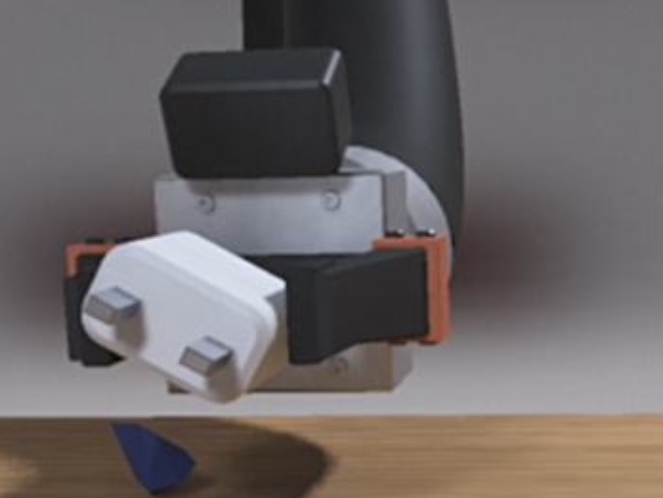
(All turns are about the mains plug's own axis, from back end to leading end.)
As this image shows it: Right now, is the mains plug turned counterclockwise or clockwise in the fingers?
Clockwise

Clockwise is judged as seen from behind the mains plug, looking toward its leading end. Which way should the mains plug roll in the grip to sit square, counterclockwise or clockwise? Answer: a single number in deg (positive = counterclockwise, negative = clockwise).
-29
